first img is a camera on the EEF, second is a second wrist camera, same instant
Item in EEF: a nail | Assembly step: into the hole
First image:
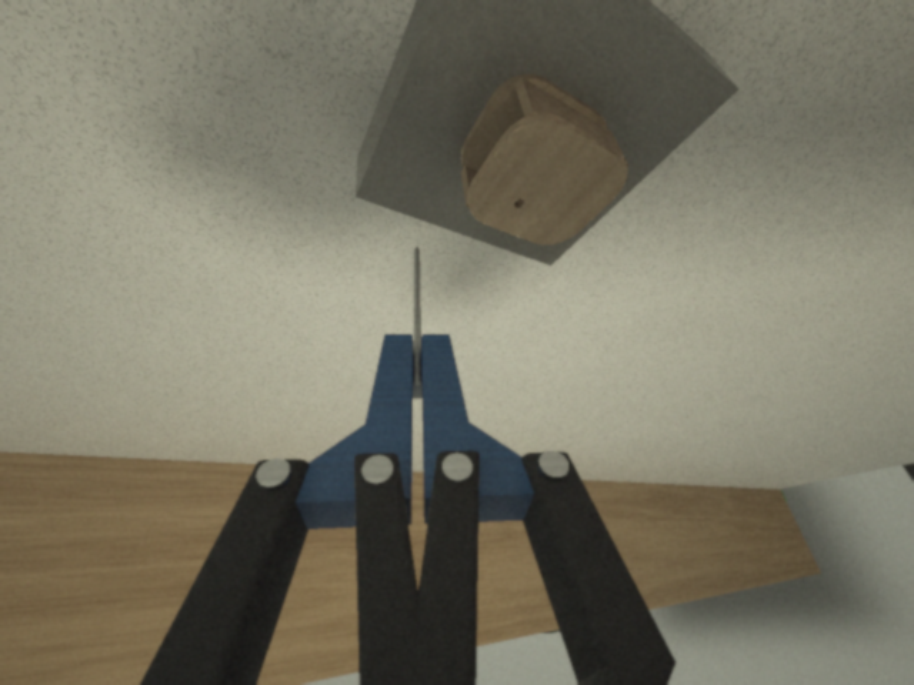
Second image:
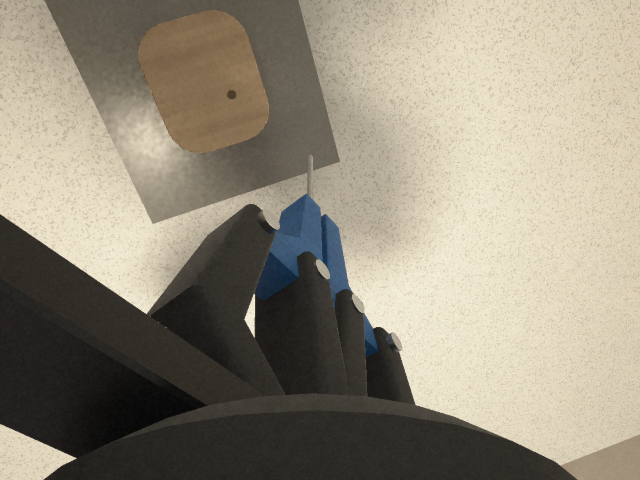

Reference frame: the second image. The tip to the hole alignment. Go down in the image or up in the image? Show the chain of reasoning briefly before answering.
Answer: Tip at (310, 154), hole at (231, 95)
Gap along the axis ≈ 11.3 mm
Pushed straight in, it lands at (304, 149)
Its miss has a component of 56.4 px down in the image
Scale that way ≈ 2.69 px/mm
Offset = 56.4 / 2.69 = 21.0 mm
Final answer: Up

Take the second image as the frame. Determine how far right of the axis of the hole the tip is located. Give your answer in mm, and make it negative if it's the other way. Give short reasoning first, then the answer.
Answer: Tip at (310, 154), hole at (231, 95)
Gap along the axis ≈ 11.3 mm
Pushed straight in, it lands at (304, 149)
Its miss has a component of 70.8 px right
Scale that way ≈ 2.6 px/mm
Offset = 70.8 / 2.6 = 27.2 mm
Final answer: +27.2

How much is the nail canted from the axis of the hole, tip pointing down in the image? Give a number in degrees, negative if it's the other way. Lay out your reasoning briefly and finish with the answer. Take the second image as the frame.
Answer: Tip at (310, 154)
30 mm back along its center line: (310, 191)
If it were straight, that would be at (328, 171)
The difference has a component of 20.8 px down in the image
At about 3.14 px/mm, that's 20.8 / 3.14 = 6.6 mm
Its tail end leans asin(6.6 / 30) = 13° that way, so its tip points up in the image
Final answer: -13

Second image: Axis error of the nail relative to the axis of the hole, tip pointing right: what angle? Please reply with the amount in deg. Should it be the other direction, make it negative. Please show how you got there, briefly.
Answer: Tip at (310, 154)
30 mm back along its center line: (310, 191)
If it were straight, that would be at (328, 171)
The difference has a component of 17.9 px left
At about 3.13 px/mm, that's 17.9 / 3.13 = 5.7 mm
Its tail end leans asin(5.7 / 30) = 11° that way, so its tip points right
Final answer: +11

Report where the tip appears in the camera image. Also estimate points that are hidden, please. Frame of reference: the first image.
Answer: (416, 246)

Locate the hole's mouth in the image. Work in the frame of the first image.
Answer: (519, 203)

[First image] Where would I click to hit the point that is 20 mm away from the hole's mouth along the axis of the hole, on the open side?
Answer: (531, 249)

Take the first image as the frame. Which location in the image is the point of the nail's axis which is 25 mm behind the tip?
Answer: (417, 292)

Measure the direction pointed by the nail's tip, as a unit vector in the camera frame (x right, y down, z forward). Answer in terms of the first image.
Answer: [-0.06, -0.67, 0.74]

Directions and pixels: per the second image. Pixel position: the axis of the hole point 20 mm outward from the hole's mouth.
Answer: (232, 97)

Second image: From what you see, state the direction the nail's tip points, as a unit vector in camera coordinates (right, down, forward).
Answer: [-0.02, -0.56, 0.83]

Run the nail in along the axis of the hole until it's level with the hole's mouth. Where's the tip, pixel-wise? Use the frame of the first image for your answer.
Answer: (415, 221)
